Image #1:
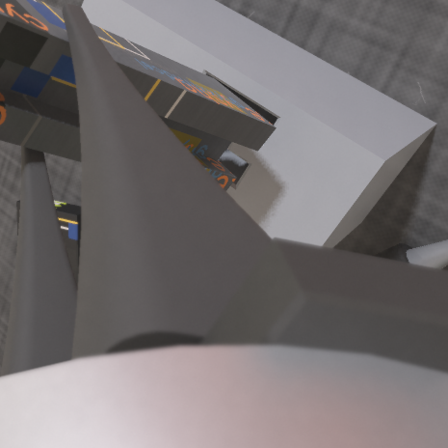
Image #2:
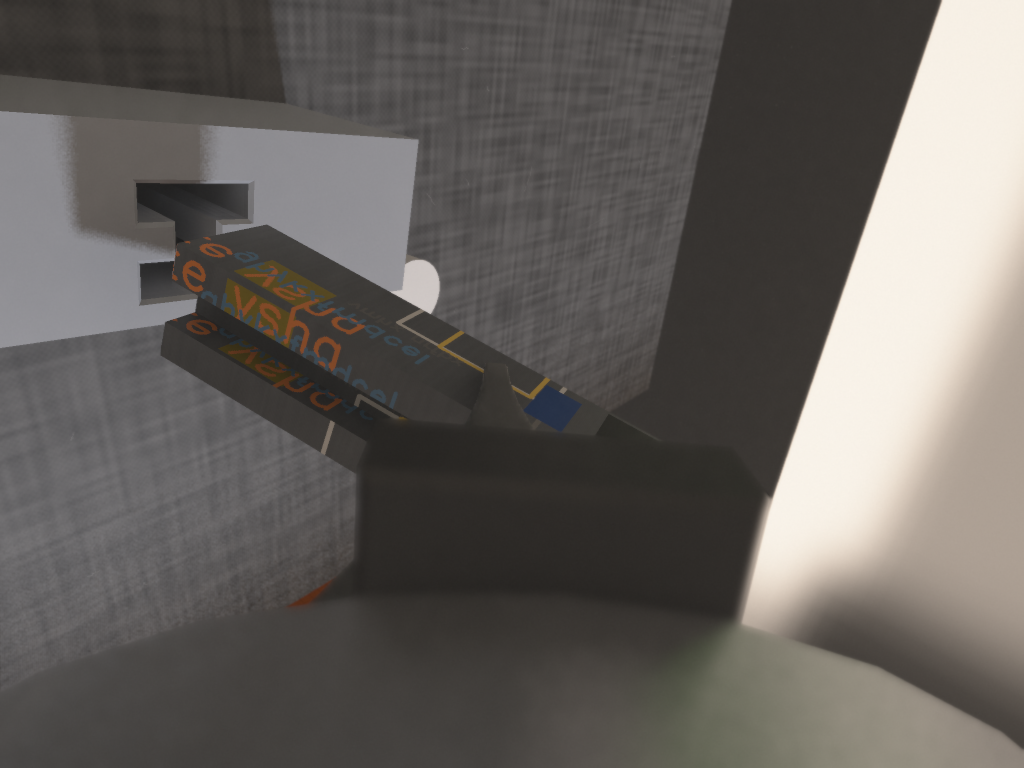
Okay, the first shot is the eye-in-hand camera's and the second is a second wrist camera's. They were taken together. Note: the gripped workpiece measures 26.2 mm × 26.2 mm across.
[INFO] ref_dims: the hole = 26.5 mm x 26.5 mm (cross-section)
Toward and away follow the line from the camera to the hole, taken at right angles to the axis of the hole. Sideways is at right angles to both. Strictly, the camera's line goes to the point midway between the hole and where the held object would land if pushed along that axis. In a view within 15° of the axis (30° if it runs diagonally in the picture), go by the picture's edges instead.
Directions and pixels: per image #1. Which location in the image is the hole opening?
(219, 129)

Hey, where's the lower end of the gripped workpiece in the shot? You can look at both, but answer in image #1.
(219, 138)

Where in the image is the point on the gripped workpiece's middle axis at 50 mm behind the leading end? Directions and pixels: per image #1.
(107, 98)

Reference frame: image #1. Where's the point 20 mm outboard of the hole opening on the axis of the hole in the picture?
(190, 139)

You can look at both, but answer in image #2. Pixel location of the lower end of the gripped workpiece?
(211, 285)

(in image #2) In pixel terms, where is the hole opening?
(198, 241)

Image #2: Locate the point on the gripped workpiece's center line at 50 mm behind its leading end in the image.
(402, 394)

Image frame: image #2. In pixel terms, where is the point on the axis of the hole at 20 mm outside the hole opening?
(244, 265)

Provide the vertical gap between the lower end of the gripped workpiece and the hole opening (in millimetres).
18 mm

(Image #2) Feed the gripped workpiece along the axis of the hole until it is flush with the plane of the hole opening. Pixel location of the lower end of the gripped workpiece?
(171, 262)

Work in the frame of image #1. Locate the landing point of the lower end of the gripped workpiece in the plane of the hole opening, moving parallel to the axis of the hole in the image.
(243, 129)

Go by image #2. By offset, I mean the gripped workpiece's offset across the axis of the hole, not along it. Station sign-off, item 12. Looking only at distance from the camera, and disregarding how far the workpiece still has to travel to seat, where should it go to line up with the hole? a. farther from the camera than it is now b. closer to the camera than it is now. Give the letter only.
a

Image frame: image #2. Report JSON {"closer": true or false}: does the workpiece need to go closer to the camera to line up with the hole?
{"closer": false}

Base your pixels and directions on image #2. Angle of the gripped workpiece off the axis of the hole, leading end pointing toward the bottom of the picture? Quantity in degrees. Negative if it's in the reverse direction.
-1

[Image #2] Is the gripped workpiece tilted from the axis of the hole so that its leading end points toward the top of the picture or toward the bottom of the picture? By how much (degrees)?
Up, 1 deg

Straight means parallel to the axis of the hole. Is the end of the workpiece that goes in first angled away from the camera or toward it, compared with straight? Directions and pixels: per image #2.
toward

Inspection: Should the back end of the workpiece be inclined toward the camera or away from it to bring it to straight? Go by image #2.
The back end should be inclined 23° toward the camera.

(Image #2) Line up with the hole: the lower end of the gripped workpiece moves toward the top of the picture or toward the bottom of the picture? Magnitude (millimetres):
Up, 7 mm
